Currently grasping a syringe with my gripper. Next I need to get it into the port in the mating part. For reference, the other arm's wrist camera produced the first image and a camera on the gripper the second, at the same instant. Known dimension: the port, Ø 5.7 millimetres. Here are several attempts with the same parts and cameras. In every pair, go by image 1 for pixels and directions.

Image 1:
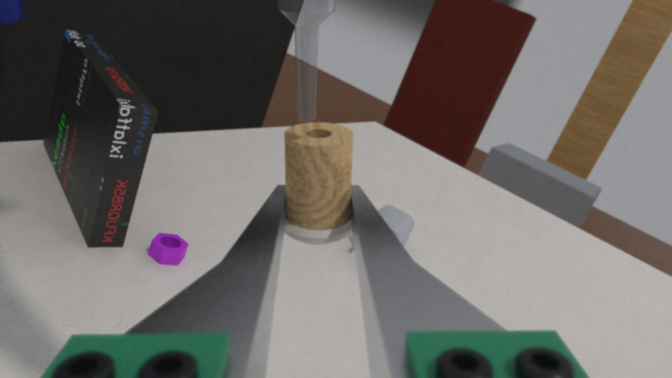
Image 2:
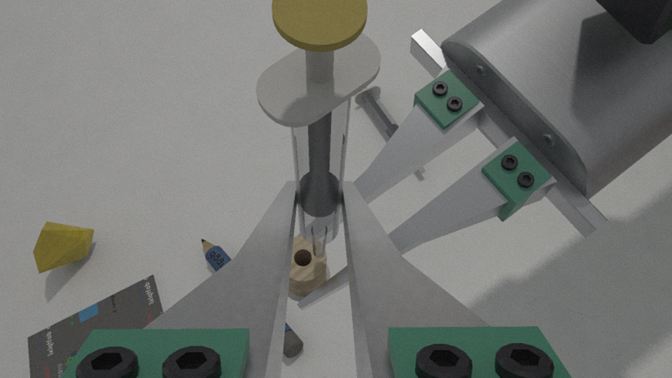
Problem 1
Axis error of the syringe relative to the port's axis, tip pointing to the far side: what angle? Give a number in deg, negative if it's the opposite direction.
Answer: 0
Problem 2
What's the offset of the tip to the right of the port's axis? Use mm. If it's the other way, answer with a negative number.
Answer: -2.8
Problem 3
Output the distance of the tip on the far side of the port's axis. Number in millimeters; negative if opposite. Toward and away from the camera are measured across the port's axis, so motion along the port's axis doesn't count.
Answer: -4.4
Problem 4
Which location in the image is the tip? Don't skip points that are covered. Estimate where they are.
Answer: (306, 119)
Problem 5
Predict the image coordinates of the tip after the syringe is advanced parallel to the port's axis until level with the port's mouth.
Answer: (306, 140)
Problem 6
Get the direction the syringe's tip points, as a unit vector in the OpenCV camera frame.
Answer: [-0.03, 0.90, 0.44]

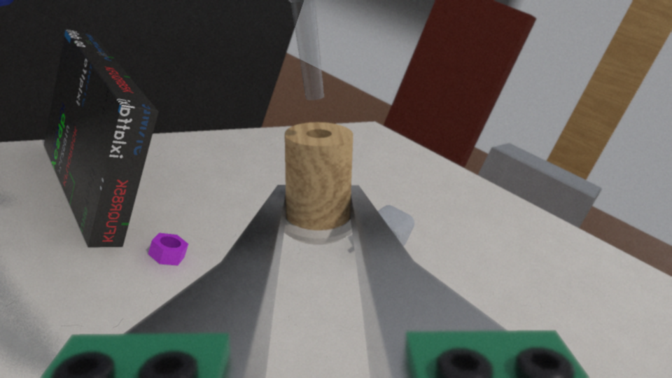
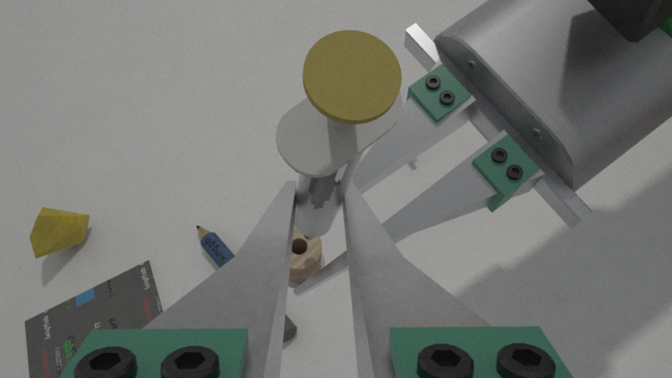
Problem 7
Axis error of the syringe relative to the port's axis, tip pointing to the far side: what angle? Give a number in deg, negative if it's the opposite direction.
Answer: -1
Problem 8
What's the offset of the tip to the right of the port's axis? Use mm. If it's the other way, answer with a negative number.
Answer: -1.0
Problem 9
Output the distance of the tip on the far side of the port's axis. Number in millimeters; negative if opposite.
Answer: -3.5
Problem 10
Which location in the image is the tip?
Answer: (314, 97)
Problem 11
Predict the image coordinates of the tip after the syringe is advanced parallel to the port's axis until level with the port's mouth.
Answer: (314, 139)
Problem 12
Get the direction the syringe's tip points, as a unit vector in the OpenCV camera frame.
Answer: [0.10, 0.90, 0.42]

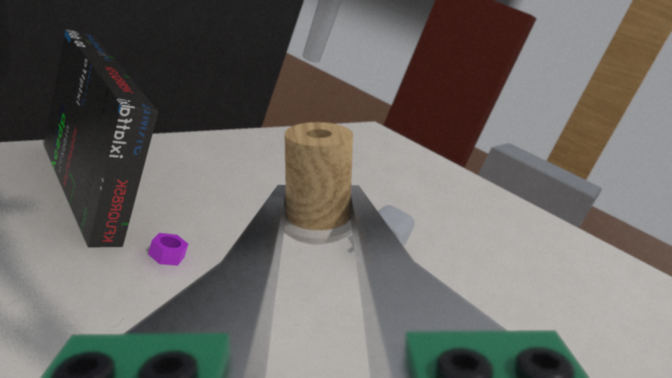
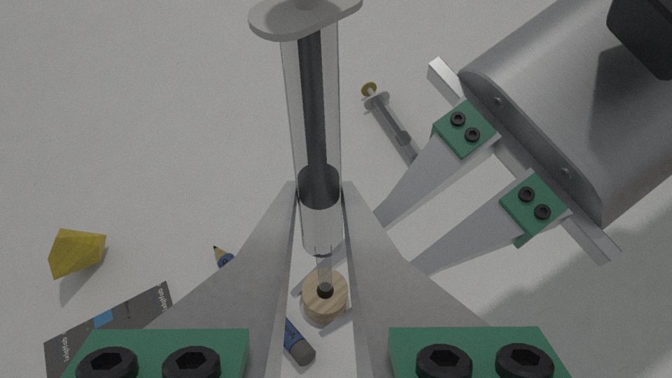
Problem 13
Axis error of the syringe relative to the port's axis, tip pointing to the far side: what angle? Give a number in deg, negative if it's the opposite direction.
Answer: +10
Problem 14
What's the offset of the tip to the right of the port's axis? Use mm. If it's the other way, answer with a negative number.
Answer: -1.8
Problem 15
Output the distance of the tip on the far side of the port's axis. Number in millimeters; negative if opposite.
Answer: +1.4
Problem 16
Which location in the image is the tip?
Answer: (311, 58)
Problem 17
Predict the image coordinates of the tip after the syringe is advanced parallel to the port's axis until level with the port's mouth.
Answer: (310, 131)
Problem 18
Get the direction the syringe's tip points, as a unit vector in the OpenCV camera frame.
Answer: [-0.33, 0.77, 0.54]

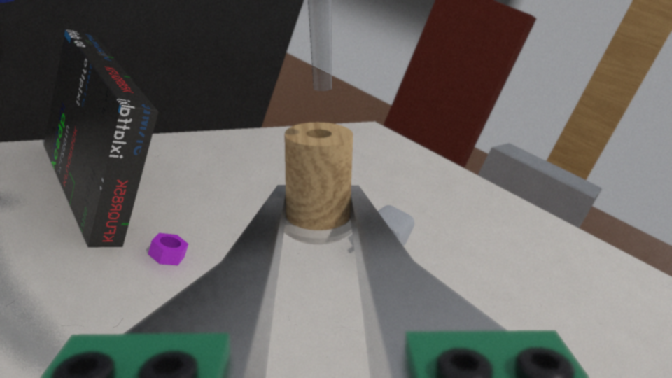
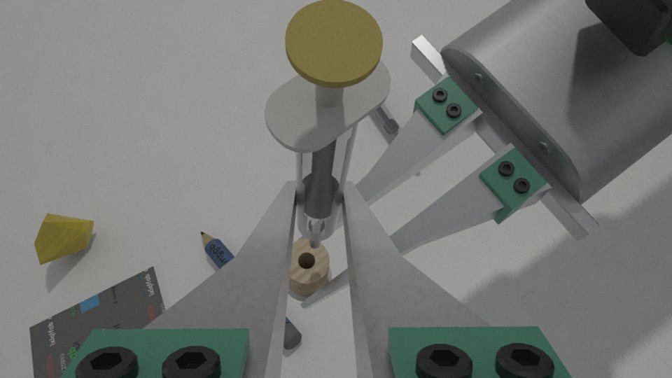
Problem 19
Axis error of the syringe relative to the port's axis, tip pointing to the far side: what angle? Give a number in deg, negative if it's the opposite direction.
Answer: -1
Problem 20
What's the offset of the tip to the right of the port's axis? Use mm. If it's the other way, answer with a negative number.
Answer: +0.7
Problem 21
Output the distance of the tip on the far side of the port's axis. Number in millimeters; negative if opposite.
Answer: -3.7
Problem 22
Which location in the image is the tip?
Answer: (322, 88)
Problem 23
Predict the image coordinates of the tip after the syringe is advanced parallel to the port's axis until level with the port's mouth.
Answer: (321, 139)
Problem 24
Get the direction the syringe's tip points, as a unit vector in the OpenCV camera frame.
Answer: [0.02, 0.90, 0.43]

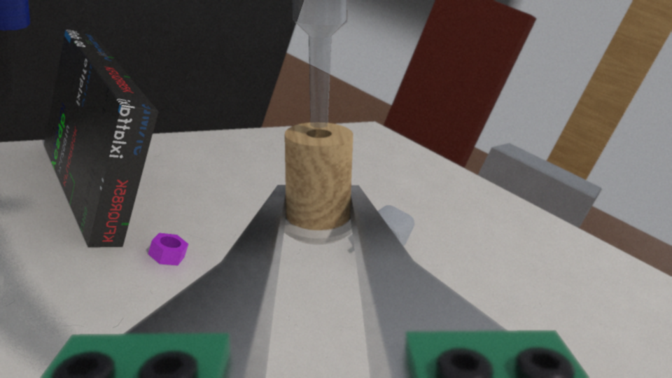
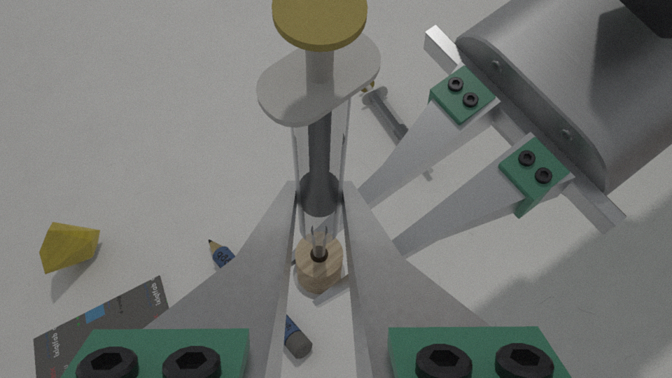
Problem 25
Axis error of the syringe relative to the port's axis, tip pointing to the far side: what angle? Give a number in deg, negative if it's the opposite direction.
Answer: 0
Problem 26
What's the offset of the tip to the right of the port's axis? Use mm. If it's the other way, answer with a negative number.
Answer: 0.0
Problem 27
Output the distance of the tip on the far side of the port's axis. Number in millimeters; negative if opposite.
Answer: 0.0
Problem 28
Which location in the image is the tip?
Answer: (319, 125)
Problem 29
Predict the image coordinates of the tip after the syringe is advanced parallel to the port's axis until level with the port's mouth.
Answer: (319, 133)
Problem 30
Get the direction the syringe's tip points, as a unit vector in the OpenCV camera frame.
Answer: [-0.03, 0.90, 0.44]

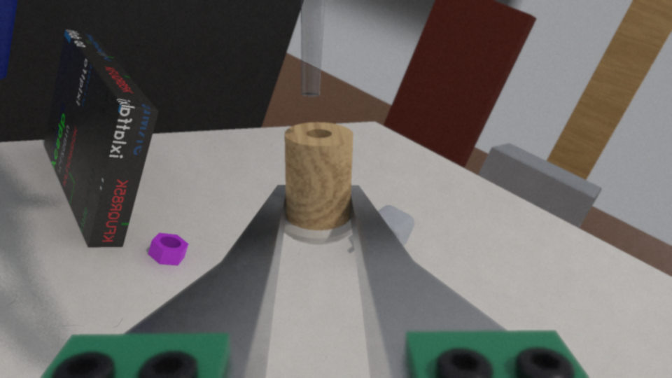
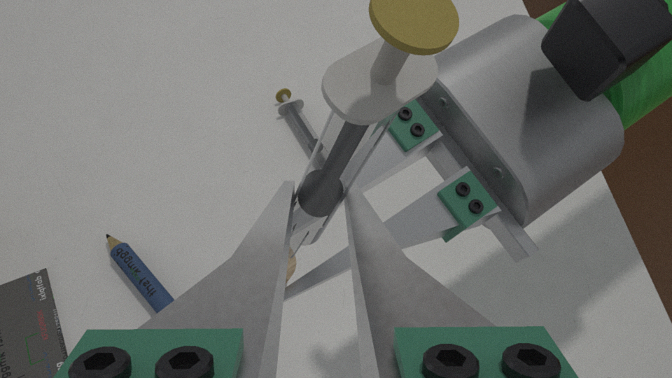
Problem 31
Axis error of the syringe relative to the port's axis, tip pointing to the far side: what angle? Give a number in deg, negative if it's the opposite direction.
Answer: -2
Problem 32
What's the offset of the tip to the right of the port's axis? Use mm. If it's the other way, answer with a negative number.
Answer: -1.9
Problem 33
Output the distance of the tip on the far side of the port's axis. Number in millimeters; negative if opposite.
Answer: -2.6
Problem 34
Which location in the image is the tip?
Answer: (310, 94)
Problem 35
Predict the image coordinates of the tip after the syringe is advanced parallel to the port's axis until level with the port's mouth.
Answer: (310, 137)
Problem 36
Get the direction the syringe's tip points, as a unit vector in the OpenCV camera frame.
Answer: [-0.05, 0.91, 0.41]
